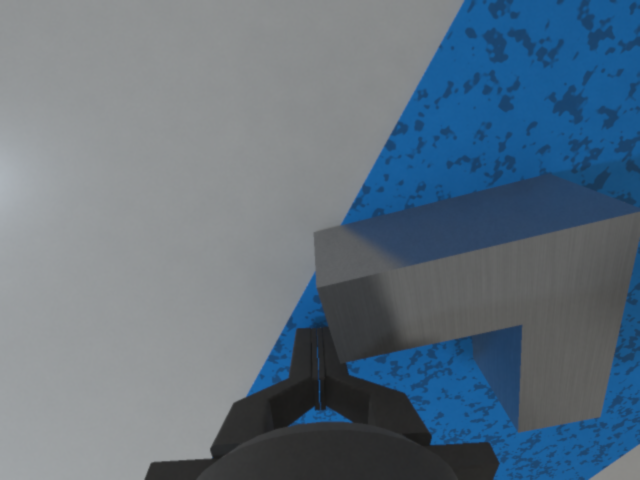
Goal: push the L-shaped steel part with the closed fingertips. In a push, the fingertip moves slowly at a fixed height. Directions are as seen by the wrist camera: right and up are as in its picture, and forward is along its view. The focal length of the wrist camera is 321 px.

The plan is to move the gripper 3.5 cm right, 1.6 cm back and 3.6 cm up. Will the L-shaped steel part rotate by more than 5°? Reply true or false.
true
